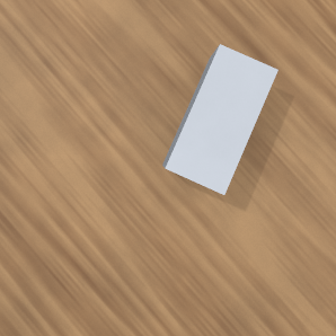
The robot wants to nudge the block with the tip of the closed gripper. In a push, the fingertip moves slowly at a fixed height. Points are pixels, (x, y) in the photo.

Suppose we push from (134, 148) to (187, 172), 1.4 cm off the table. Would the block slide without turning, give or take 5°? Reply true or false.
false
